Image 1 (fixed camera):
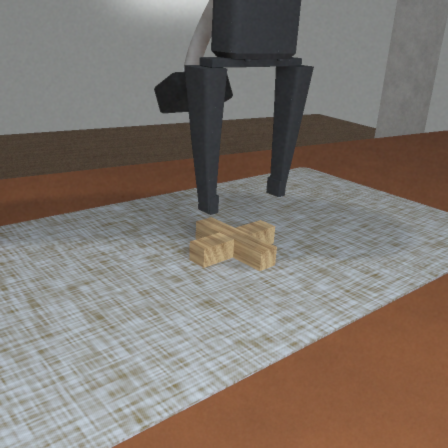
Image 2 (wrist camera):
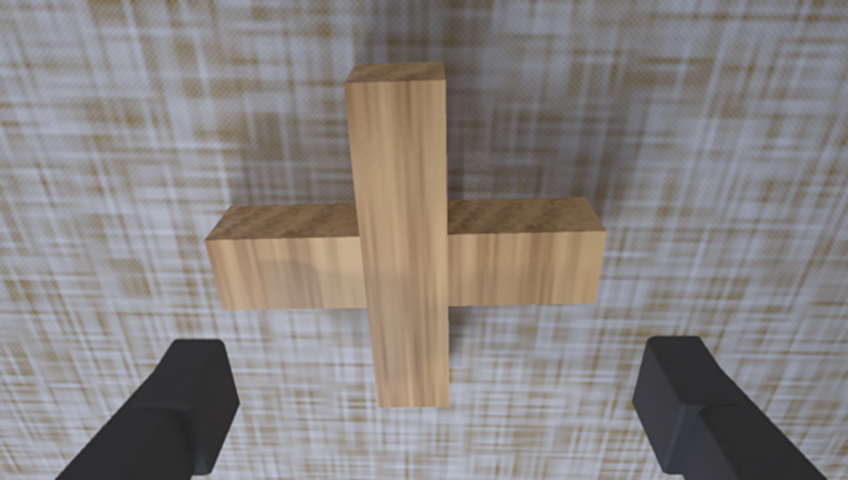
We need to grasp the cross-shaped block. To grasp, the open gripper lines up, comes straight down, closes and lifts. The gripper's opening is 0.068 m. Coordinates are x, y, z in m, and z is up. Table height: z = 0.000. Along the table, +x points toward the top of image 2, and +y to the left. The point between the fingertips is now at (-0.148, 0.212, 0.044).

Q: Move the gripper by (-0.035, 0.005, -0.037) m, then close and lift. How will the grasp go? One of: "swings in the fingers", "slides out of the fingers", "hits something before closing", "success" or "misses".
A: success

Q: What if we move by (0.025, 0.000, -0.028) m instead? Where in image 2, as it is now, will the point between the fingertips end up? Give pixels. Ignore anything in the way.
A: (434, 167)

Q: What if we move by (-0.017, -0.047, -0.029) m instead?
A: (637, 338)

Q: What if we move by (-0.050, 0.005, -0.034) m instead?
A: (413, 421)

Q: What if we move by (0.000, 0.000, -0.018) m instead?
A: (433, 308)

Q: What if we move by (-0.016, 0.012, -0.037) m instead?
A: (384, 311)

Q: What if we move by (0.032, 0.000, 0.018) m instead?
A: (438, 272)
